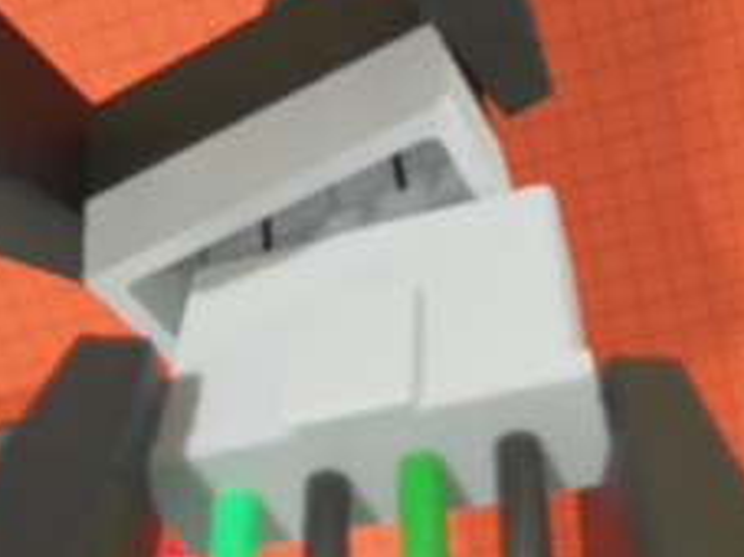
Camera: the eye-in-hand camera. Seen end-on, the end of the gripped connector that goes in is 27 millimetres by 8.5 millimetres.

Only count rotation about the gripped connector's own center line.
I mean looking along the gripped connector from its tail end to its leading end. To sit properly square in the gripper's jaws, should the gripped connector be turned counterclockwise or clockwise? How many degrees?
19 degrees clockwise

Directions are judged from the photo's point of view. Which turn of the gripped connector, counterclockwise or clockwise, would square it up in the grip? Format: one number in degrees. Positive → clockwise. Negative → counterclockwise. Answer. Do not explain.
19

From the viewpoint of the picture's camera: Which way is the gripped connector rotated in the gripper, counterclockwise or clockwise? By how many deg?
19 degrees counterclockwise
